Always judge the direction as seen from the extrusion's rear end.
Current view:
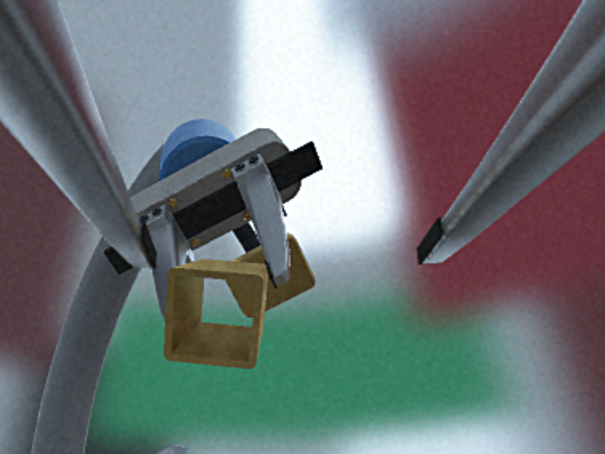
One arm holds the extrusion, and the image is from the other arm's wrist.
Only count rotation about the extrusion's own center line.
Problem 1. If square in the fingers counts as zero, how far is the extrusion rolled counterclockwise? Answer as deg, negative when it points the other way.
31
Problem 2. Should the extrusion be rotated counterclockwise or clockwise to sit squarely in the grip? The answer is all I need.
clockwise
